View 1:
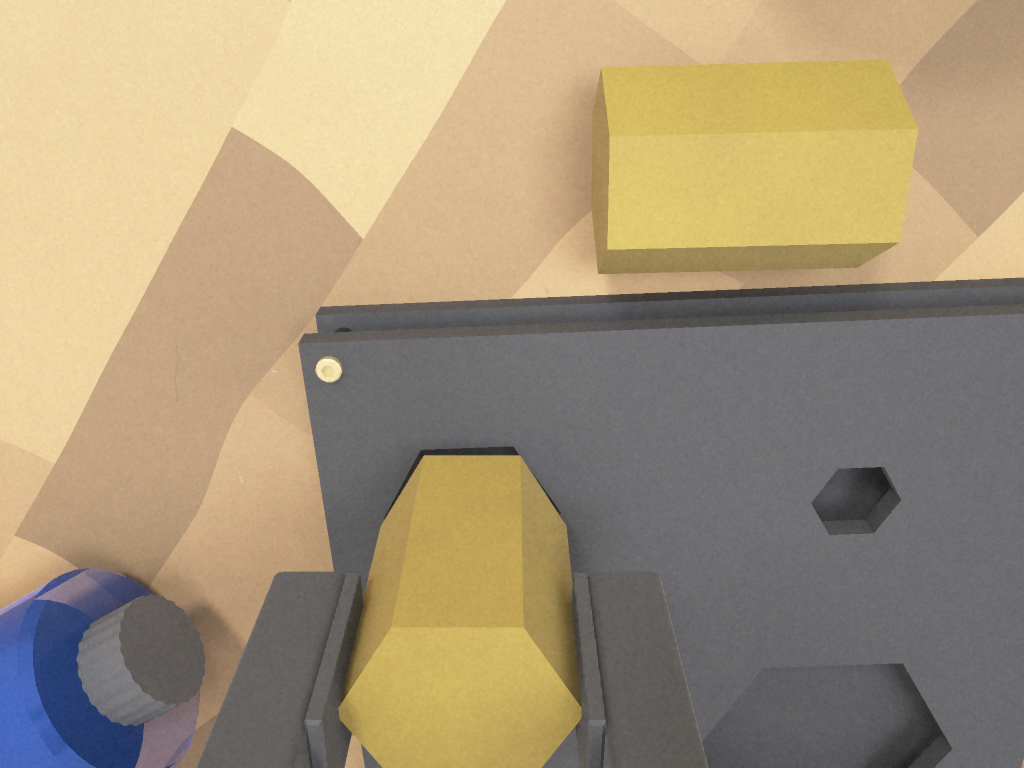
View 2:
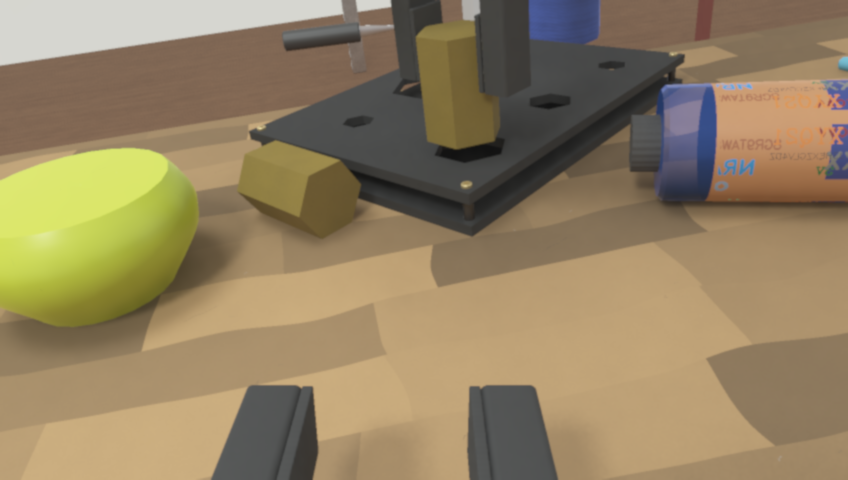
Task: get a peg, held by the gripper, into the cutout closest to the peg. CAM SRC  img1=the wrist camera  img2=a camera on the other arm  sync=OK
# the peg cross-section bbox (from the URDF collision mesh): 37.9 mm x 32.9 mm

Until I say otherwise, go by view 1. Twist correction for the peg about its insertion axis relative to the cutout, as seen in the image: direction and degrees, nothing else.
counterclockwise 3°
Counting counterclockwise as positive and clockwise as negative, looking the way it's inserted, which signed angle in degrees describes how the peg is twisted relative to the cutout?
-3°
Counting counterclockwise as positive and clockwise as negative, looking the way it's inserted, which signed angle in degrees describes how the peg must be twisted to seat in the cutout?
3°
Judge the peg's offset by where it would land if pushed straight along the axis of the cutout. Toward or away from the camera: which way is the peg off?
Toward the camera
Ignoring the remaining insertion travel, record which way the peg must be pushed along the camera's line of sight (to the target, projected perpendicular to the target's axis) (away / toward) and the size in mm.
Away, 2.8 mm
